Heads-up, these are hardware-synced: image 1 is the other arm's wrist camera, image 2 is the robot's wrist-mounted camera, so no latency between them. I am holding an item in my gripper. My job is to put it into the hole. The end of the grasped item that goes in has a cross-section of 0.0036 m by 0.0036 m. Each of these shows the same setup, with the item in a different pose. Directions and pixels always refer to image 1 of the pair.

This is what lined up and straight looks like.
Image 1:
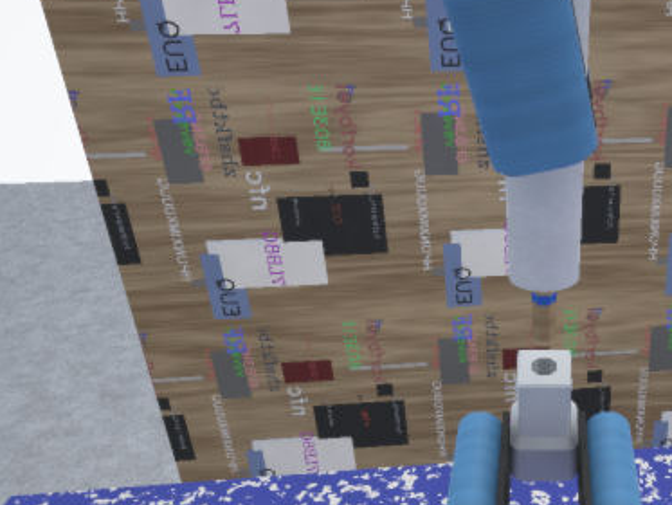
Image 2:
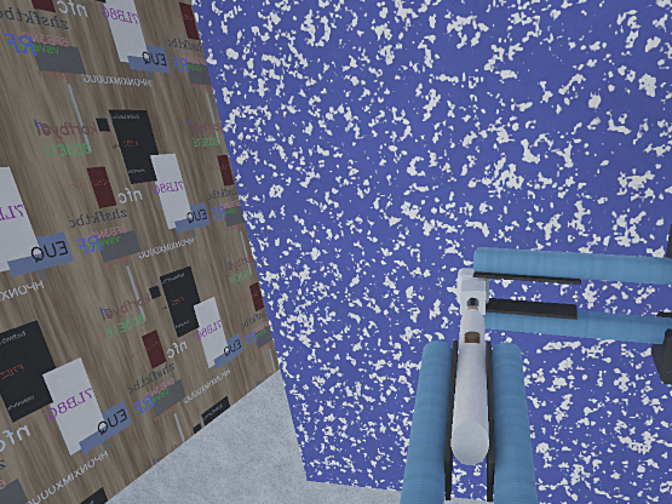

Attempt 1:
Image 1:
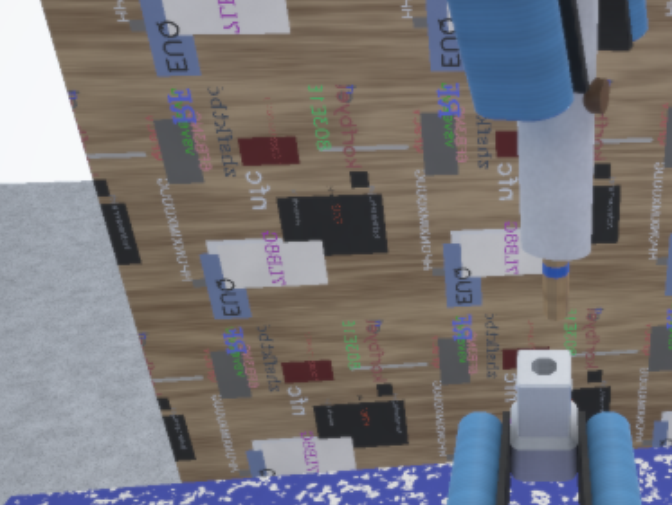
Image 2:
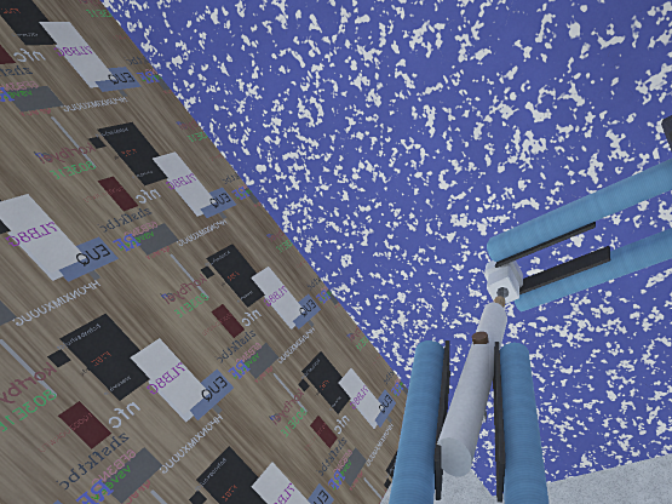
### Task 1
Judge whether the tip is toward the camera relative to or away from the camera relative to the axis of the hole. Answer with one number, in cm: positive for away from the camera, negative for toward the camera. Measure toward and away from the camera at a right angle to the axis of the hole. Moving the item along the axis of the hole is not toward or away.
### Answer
-0.01
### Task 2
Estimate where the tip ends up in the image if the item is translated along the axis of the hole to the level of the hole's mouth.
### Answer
(555, 366)

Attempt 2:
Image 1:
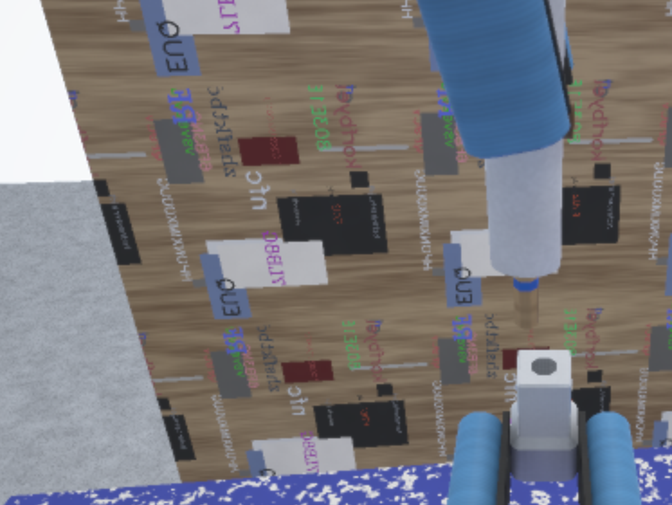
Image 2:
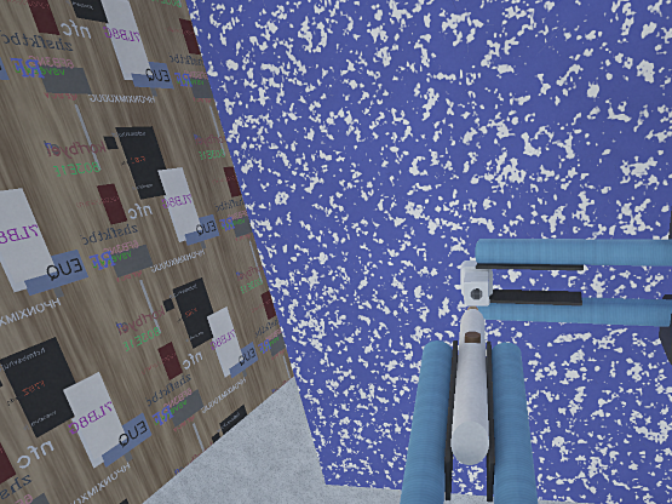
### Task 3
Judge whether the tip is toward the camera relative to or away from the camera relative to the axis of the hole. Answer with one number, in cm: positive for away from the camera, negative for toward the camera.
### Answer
0.13
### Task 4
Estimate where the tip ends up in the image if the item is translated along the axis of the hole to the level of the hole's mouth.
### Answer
(527, 360)

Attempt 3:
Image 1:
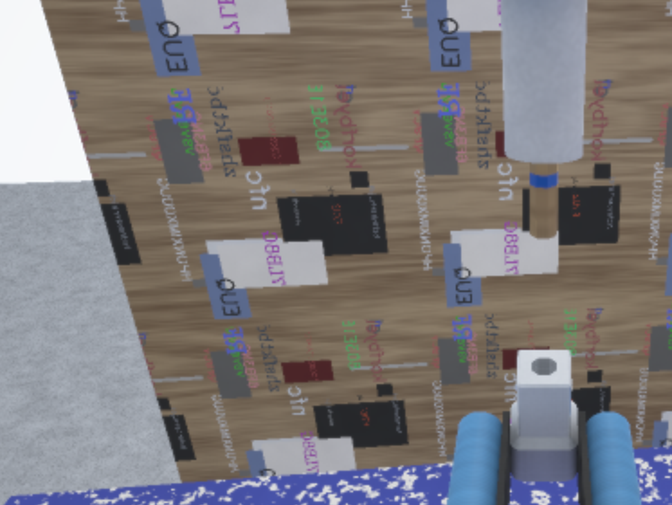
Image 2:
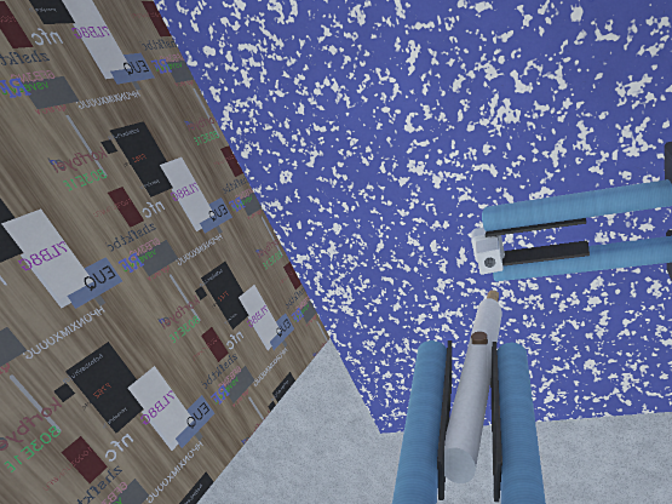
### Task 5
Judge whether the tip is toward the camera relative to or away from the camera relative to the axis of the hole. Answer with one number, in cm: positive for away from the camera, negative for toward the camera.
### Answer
0.00
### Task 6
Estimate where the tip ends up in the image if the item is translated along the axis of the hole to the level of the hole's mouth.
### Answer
(543, 366)

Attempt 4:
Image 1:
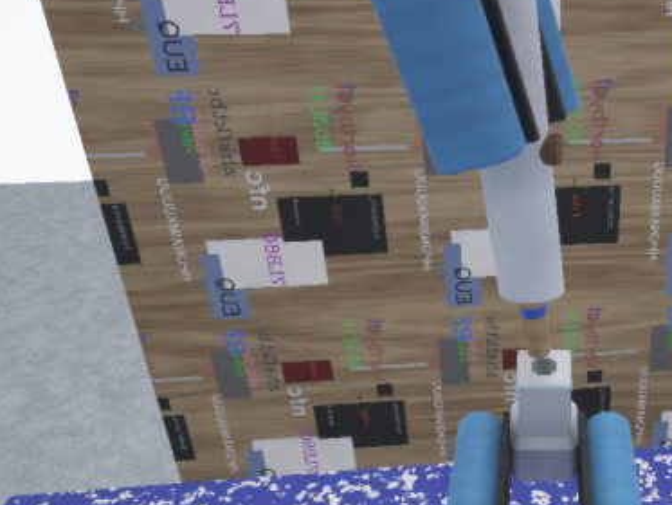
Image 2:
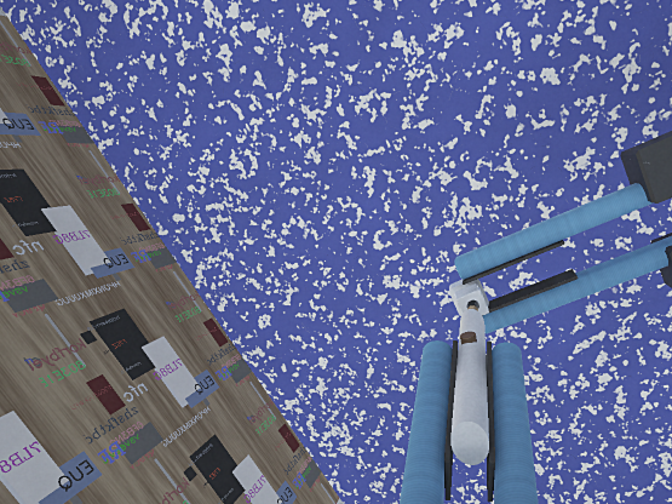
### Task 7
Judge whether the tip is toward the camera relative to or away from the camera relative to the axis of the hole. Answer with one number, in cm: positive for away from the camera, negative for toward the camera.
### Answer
0.07
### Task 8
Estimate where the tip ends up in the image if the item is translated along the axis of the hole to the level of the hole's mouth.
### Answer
(539, 363)

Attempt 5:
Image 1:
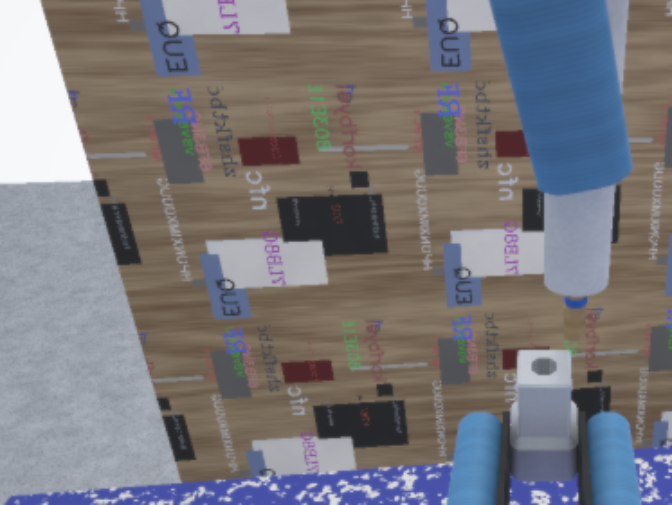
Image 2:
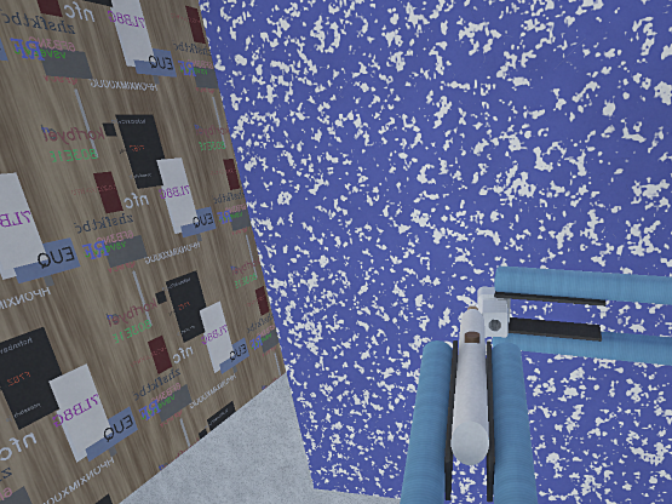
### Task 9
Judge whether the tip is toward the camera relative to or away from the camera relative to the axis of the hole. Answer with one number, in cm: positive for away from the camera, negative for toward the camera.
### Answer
0.76
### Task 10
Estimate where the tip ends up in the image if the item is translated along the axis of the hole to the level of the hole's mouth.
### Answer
(574, 335)
